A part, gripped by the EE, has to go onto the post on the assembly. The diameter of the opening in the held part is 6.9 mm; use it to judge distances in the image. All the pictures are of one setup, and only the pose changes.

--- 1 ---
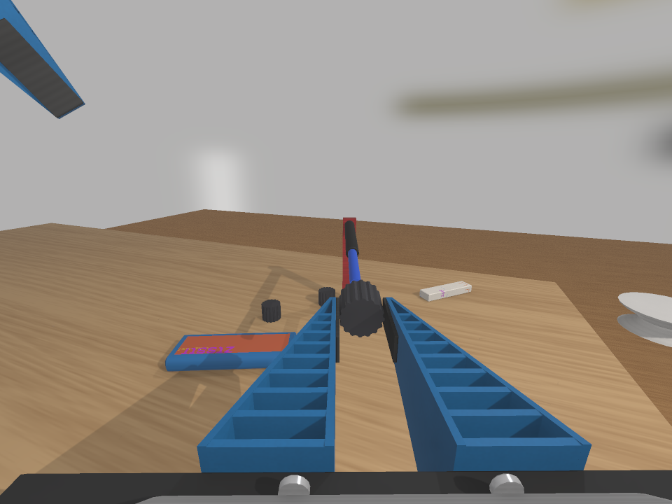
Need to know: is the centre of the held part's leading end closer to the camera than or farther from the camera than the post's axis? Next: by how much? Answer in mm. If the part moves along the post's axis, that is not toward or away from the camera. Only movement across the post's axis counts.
closer, 4.9 mm
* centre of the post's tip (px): (355,284)
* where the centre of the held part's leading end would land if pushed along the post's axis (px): (357,276)
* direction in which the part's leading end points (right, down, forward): [0.01, -0.36, 0.93]
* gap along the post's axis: 27.3 mm

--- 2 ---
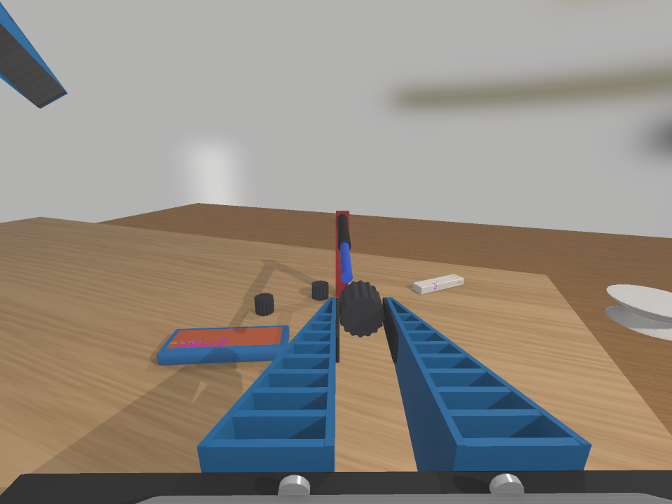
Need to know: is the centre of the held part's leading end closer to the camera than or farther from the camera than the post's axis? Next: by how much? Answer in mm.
closer, 0.7 mm
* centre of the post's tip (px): (346,277)
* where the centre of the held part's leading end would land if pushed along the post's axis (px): (355,275)
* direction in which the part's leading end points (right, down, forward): [-0.01, -0.30, 0.96]
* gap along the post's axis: 28.6 mm

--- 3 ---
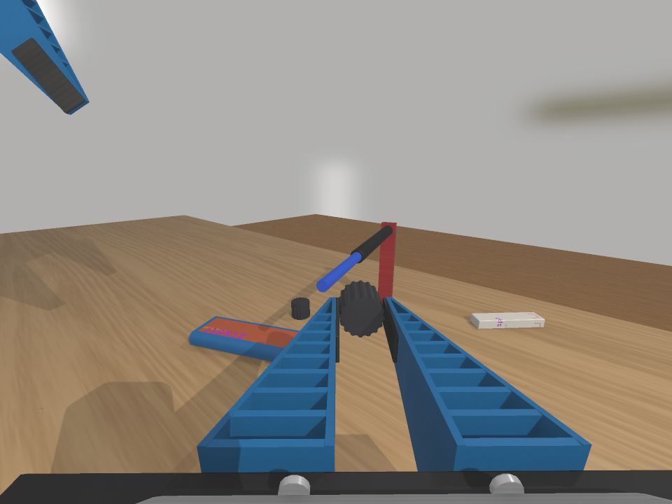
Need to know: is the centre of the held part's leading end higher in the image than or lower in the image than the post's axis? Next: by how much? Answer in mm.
lower, 0.9 mm
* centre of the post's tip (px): (322,286)
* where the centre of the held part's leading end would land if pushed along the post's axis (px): (363,293)
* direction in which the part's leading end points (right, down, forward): [-0.01, -0.30, 0.96]
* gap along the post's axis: 6.5 mm

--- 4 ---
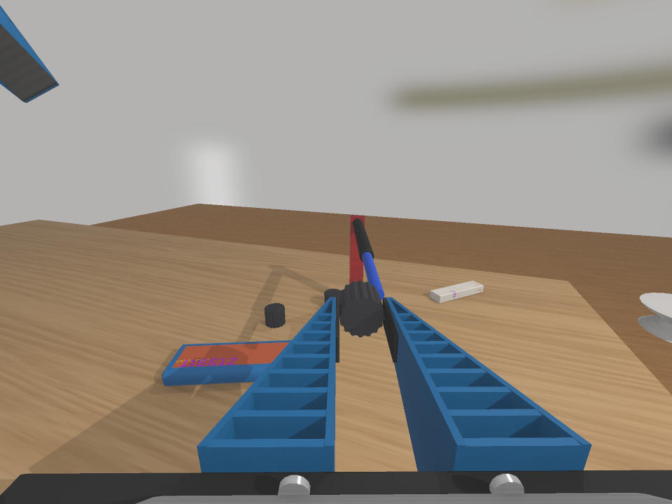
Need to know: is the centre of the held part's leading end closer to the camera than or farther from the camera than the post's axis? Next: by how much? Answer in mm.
closer, 4.1 mm
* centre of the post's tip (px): (377,295)
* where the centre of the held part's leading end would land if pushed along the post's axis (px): (358,291)
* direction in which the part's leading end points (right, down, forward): [-0.01, -0.30, 0.95]
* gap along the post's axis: 7.9 mm

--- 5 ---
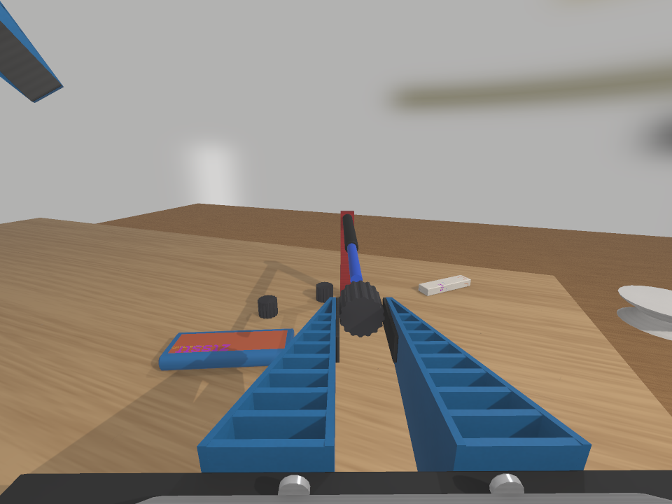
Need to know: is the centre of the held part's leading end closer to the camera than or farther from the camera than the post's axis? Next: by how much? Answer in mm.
0.0 mm
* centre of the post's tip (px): (356,280)
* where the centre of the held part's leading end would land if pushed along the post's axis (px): (356,280)
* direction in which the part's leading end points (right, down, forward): [-0.01, -0.30, 0.96]
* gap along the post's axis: 21.5 mm

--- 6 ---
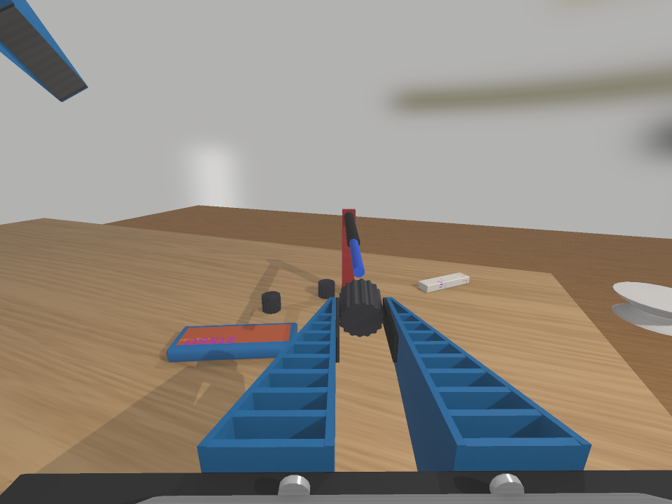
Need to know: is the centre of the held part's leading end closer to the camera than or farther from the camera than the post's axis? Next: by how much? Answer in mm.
closer, 0.7 mm
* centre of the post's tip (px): (358,271)
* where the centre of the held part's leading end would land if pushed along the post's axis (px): (356,271)
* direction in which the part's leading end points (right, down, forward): [0.02, -0.49, 0.87]
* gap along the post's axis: 30.5 mm

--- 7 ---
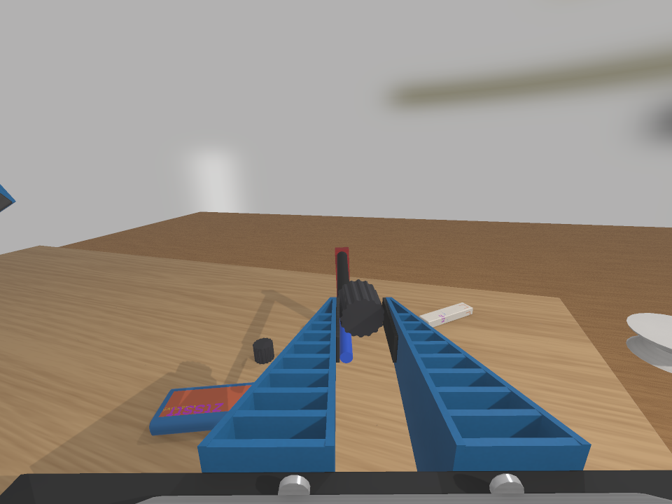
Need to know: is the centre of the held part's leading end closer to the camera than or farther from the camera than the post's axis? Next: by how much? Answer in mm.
closer, 33.9 mm
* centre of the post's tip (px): (346,357)
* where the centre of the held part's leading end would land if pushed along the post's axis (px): (356,295)
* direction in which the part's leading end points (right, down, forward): [-0.10, -0.37, 0.92]
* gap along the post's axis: 1.9 mm

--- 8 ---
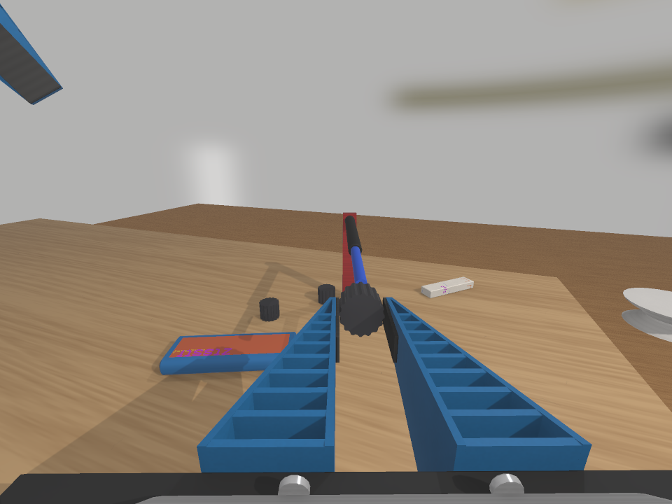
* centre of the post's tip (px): (361,285)
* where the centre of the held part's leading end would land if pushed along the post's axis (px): (357,285)
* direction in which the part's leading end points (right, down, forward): [0.00, -0.18, 0.98]
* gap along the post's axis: 18.2 mm
